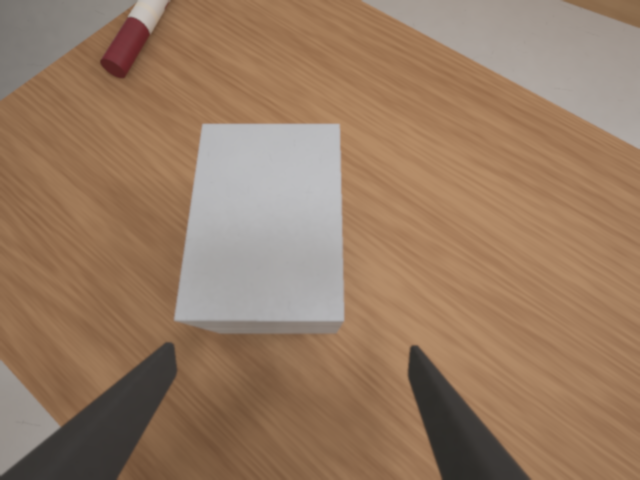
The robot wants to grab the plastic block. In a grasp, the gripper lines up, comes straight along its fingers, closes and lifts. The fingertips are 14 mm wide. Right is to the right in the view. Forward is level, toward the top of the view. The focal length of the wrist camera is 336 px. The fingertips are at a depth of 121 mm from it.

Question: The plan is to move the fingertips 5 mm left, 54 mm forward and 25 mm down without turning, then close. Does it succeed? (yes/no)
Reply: yes

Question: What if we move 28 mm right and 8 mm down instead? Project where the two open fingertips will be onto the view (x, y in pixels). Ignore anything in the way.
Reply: [257, 358] and [475, 360]

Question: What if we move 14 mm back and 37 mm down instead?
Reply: [204, 392] and [390, 394]

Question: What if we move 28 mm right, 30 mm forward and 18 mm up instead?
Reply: [247, 265] and [495, 268]

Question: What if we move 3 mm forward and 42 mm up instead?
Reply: [110, 341] and [449, 345]

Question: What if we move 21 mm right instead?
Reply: [234, 357] and [467, 360]

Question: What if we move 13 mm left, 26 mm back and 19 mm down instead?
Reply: [153, 428] and [369, 431]

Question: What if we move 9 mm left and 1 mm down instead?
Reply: [153, 357] and [384, 360]

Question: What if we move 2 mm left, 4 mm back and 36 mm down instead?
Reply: [203, 366] and [385, 368]
